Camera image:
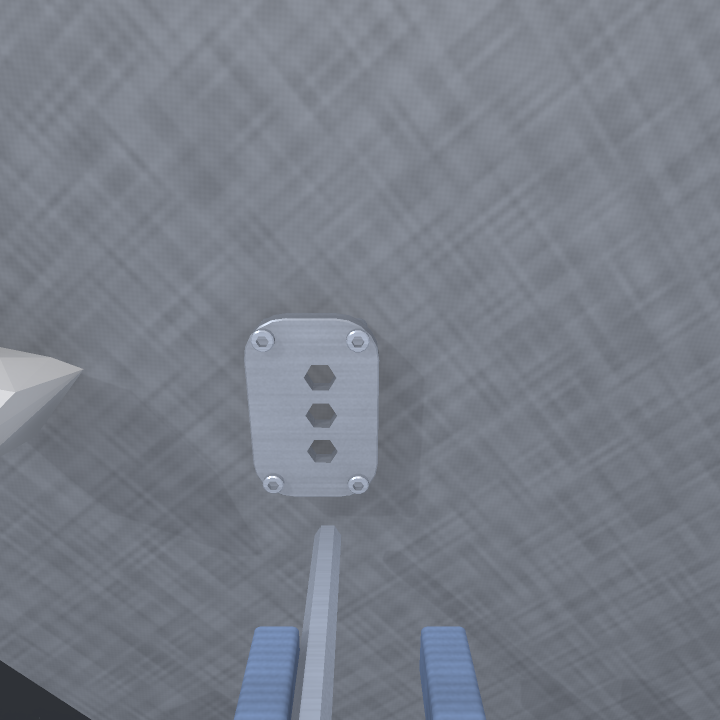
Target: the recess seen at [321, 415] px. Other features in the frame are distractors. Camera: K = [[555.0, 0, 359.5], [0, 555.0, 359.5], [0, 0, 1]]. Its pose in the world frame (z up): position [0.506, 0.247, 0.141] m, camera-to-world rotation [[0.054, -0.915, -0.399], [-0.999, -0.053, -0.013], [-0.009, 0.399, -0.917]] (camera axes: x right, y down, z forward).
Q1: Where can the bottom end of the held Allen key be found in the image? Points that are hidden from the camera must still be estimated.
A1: (328,534)
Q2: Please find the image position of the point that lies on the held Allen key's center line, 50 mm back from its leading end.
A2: (314,682)
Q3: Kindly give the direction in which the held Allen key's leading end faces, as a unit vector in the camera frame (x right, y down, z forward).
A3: [0.00, -0.30, 0.95]
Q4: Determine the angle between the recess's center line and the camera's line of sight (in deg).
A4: 30°
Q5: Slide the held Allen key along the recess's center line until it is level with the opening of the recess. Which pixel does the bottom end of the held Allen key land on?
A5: (328,524)
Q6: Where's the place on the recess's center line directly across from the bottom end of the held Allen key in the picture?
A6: (320,423)
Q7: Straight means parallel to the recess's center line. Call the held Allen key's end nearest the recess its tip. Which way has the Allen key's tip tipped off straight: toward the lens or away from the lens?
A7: Away from the lens, by 6°.
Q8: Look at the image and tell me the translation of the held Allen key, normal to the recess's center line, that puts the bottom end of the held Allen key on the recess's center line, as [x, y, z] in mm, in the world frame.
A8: [36.6, 3.2, 0.0]
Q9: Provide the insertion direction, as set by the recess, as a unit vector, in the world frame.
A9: [0.00, 0.00, -1.00]
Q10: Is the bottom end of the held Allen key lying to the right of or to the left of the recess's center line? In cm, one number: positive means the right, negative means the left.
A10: 0.56
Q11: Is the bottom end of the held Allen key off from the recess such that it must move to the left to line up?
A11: yes
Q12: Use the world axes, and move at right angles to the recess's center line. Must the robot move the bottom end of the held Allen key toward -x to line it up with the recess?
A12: no
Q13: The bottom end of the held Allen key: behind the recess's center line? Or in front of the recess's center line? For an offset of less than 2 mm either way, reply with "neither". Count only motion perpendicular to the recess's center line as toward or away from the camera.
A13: behind
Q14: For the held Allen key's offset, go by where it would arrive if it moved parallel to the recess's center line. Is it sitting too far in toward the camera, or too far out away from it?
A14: Too far out away from it
